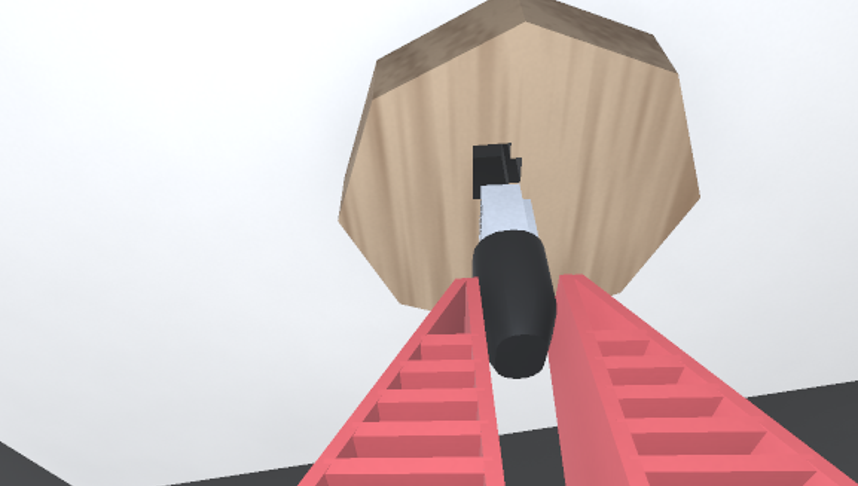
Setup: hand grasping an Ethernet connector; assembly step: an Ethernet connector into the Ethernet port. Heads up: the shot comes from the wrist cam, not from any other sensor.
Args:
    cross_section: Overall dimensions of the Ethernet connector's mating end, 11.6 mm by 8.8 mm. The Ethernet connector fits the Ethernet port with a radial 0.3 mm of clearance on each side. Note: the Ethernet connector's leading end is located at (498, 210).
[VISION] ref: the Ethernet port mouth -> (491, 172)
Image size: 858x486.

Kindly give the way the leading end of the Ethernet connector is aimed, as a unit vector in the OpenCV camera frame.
[0.03, -0.75, 0.66]
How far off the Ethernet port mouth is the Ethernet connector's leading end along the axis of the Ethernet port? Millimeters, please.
11.4 mm
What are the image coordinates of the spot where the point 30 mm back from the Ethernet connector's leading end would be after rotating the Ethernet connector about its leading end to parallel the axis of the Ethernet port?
(516, 334)
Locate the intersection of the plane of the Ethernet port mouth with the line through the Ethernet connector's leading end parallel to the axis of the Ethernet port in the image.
(493, 175)
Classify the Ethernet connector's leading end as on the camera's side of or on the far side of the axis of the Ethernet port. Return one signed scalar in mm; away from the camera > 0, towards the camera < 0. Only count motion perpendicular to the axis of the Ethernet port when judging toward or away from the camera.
0.7
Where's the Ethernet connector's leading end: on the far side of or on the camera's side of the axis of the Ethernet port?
far side
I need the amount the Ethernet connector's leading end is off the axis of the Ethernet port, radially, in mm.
0.8 mm
